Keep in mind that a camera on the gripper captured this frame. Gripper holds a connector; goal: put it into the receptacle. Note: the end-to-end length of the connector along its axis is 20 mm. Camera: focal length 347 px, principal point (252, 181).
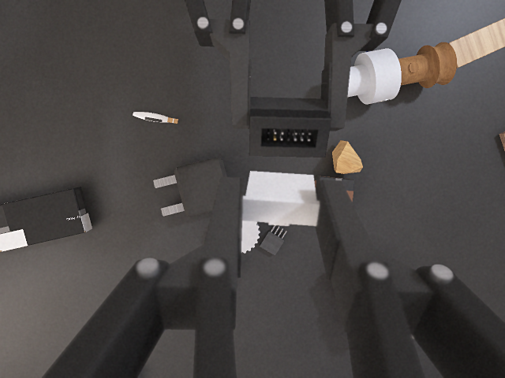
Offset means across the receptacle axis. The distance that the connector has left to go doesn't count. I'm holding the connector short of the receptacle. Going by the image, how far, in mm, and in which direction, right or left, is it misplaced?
6.3 mm, left
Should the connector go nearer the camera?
Yes
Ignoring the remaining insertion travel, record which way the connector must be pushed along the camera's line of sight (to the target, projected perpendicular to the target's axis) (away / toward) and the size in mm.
Toward, 5.5 mm
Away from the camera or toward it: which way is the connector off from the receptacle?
away
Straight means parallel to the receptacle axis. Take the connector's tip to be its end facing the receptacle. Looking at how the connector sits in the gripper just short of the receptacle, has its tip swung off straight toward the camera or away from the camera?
Its tip has swung 4° away from the camera.
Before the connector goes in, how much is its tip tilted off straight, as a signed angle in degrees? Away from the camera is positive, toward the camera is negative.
+4°
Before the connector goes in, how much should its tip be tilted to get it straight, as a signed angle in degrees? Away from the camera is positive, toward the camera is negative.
-4°
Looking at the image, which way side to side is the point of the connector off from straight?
Right
